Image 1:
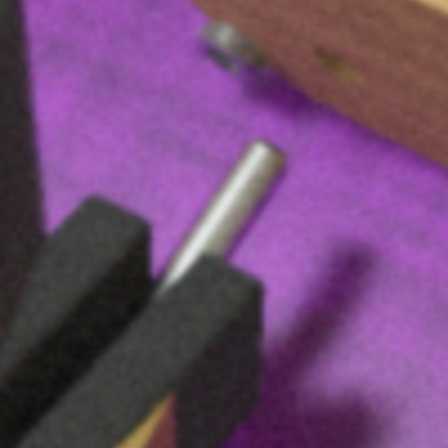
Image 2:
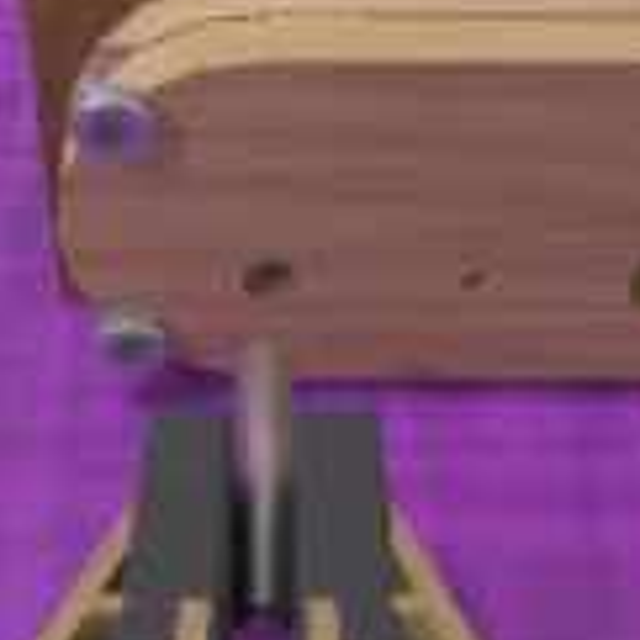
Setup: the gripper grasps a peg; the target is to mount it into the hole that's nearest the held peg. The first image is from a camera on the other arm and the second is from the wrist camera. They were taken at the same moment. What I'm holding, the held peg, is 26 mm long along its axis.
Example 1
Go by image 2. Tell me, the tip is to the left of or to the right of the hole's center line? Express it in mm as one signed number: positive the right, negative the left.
-0.2
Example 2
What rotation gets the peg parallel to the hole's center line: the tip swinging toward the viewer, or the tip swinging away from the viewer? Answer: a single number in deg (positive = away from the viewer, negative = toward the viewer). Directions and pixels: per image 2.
-2
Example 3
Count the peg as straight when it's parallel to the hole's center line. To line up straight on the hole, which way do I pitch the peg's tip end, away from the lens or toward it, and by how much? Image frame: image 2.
Toward the lens, 2°
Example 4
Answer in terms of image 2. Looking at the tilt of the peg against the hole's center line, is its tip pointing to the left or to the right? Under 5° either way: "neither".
neither
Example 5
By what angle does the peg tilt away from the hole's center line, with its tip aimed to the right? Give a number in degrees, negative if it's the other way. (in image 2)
0
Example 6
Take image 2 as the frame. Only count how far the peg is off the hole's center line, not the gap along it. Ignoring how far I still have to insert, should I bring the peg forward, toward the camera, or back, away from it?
I should bring it back.
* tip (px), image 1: (272, 149)
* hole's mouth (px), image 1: (337, 66)
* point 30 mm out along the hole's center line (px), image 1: (132, 378)
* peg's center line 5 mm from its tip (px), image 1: (238, 200)
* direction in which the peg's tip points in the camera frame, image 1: [0.47, -0.75, 0.47]
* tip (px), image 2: (266, 352)
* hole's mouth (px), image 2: (270, 282)
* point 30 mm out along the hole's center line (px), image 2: (264, 585)
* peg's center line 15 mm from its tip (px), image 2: (264, 501)
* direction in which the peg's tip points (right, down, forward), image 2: [0.00, -0.68, 0.73]
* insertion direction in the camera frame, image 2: [0.01, -0.71, 0.70]
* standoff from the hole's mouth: 9.2 mm
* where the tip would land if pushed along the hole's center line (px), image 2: (268, 269)
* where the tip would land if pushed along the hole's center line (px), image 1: (332, 57)
